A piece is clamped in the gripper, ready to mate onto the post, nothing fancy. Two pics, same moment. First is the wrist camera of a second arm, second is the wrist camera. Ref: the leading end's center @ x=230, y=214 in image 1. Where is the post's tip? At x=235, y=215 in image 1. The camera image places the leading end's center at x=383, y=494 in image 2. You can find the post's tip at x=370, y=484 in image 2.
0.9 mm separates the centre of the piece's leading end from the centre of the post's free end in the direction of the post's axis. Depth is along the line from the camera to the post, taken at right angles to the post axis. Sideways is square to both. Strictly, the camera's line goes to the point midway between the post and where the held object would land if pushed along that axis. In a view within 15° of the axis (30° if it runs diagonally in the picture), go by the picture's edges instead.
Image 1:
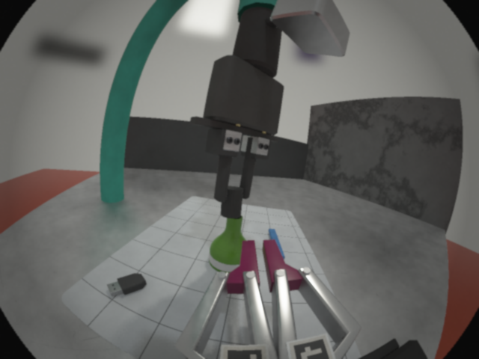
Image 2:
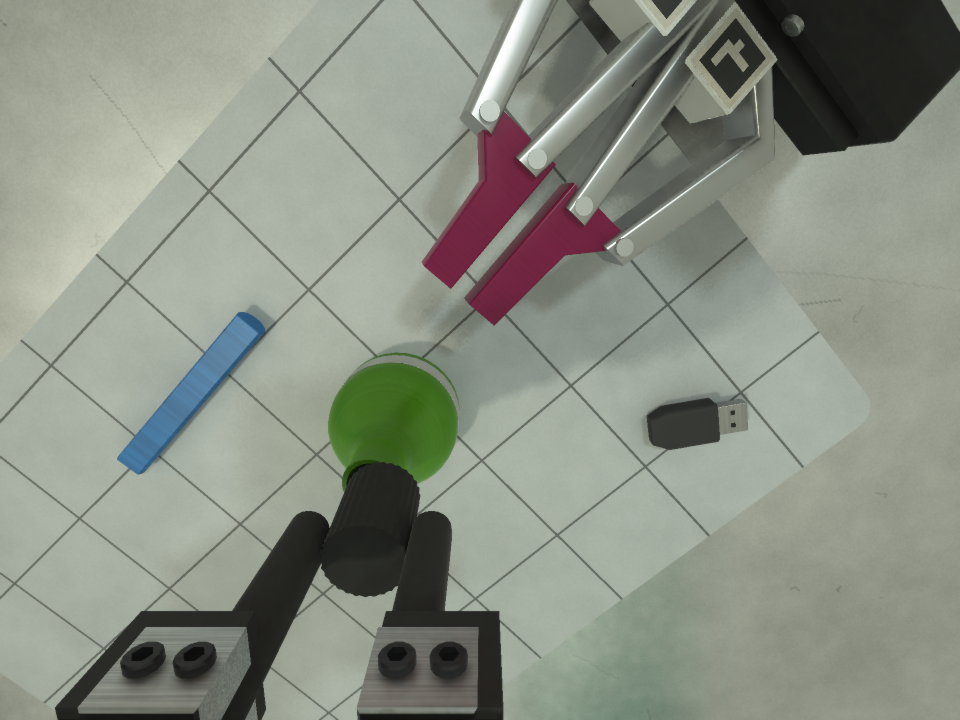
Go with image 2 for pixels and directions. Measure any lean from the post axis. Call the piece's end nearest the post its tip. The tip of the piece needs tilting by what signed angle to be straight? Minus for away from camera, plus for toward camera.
-3.6°
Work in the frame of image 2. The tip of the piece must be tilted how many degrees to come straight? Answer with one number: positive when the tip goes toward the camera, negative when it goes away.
-3.6°
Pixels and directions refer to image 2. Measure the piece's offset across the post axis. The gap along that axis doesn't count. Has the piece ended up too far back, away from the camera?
Yes
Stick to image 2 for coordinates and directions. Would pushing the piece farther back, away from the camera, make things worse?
Yes
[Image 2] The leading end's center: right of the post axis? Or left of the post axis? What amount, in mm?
Right, 4.6 mm
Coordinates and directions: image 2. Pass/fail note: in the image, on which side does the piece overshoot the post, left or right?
Right
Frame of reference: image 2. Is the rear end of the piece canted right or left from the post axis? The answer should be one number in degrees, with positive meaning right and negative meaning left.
1.8
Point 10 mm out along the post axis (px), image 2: x=363, y=502
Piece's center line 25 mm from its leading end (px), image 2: x=367, y=551
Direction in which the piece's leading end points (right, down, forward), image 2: [-0.01, -0.34, 0.94]
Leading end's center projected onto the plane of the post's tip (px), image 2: x=384, y=492
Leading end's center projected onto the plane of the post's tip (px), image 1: x=230, y=215
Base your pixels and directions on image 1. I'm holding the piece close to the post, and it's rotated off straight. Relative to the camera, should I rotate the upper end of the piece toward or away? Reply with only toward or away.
toward
